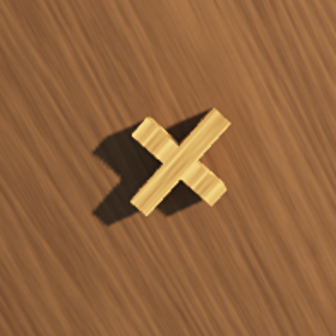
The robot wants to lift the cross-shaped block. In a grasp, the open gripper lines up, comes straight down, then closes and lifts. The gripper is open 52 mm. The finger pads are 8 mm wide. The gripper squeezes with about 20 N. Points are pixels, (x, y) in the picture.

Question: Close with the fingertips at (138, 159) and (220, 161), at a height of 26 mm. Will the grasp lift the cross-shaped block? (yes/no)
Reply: yes
